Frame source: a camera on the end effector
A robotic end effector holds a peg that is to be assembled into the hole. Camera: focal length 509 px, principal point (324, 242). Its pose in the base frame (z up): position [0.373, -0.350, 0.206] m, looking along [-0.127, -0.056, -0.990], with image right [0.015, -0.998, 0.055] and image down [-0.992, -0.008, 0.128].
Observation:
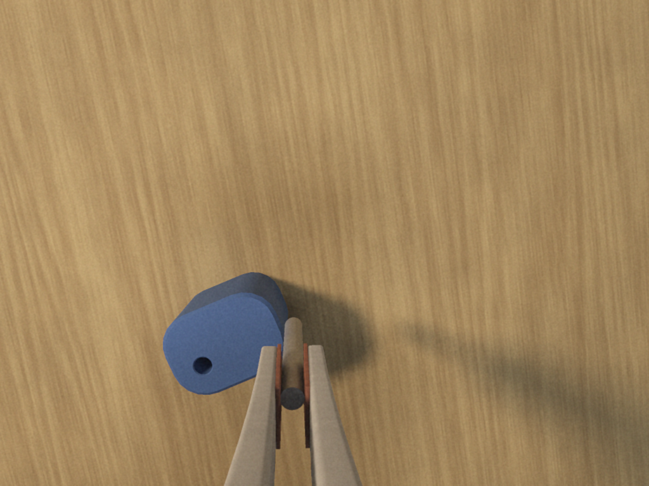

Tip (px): (293, 325)
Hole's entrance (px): (202, 366)
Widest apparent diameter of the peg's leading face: 17 px
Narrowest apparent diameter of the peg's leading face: 16 px
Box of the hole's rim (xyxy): [193, 357, 212, 374]
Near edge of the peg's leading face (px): (296, 317)
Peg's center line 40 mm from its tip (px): (292, 380)
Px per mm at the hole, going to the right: 3.0
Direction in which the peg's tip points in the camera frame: [-0.05, -0.17, 0.98]
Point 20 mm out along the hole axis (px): (190, 390)
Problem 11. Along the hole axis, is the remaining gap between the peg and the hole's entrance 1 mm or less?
No
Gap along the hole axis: 10 mm
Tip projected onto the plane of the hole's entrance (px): (293, 317)
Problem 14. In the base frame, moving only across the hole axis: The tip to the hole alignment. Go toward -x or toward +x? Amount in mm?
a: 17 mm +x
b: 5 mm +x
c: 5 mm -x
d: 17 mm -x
d
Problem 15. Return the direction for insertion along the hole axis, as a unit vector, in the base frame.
[0.00, 0.00, -1.00]
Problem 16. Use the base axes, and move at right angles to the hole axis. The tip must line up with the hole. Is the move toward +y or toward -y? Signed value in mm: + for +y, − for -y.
31
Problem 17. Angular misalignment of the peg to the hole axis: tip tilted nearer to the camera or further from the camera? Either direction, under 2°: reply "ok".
Nearer
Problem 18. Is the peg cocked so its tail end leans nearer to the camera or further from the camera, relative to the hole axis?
Further
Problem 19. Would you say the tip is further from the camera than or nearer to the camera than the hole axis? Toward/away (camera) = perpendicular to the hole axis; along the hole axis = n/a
Nearer
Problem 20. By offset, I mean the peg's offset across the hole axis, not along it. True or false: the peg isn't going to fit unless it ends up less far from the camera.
False
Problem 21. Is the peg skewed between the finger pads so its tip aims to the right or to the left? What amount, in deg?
Right, 1°
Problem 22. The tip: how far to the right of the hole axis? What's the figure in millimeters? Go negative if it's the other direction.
25
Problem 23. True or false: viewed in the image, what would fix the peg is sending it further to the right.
False
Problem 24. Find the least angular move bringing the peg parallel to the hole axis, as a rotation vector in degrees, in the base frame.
[0, 3, 0]
